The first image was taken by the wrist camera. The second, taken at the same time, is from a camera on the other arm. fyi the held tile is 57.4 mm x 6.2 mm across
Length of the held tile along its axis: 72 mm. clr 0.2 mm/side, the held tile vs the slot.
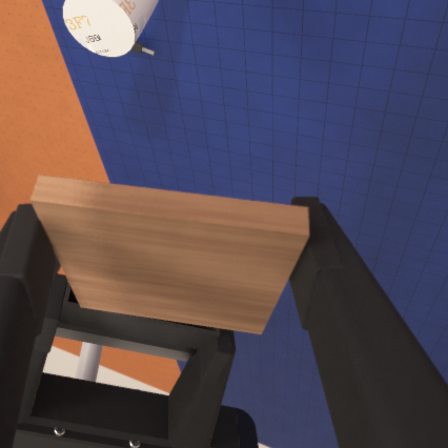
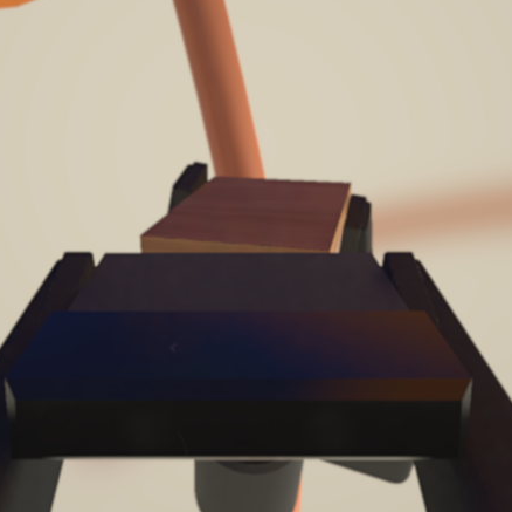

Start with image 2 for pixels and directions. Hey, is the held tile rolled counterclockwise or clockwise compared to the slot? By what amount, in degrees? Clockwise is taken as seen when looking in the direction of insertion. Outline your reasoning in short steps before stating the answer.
Across its leading end, its midline runs from (140, 245) to (330, 261)
Matched to the slot, that would run from (139, 243) to (330, 263)
So it's rolled about 1° clockwise
Answer: Clockwise, 1°
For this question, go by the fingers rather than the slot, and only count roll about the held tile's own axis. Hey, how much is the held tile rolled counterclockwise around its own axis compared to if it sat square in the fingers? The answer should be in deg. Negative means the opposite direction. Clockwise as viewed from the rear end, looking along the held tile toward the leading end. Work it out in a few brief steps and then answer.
Across its leading end, its midline runs from (140, 245) to (330, 261)
Square in the fingers, that would run from (140, 230) to (328, 276)
So it's rolled about 9° clockwise
Answer: -9
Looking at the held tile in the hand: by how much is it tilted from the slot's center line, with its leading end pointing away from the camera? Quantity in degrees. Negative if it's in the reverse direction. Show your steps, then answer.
Leading end at (230, 252)
50 mm back along its center line: (268, 202)
If it were straight, that would be at (232, 205)
The difference has a component of 4.8 px towards the camera
At about 2.58 px/mm, that's 4.8 / 2.58 = 1.9 mm
Its rear end leans asin(1.9 / 50) = 2° that way, so its leading end points away from the camera
Answer: 2
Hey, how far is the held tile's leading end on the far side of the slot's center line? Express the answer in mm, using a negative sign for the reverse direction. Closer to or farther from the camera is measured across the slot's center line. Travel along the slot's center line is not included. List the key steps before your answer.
Leading end at (230, 252), slot at (238, 271)
Gap along the axis ≈ 33.2 mm
Pushed straight in, it lands at (228, 304)
Its miss has a component of 33.0 px away from the camera
Scale that way ≈ 4.09 px/mm
Offset = 33.0 / 4.09 = 8.1 mm
Answer: 8.1
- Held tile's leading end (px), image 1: (170, 310)
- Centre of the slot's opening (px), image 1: (144, 307)
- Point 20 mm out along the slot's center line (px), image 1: (157, 294)
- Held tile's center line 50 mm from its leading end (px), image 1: (168, 247)
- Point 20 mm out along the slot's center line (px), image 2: (238, 242)
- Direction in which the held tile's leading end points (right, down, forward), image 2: [-0.27, 0.20, -0.94]
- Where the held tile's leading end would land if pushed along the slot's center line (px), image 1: (147, 331)
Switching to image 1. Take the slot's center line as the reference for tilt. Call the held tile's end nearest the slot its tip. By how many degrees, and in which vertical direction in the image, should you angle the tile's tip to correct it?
4° up
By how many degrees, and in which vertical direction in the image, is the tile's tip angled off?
4° down
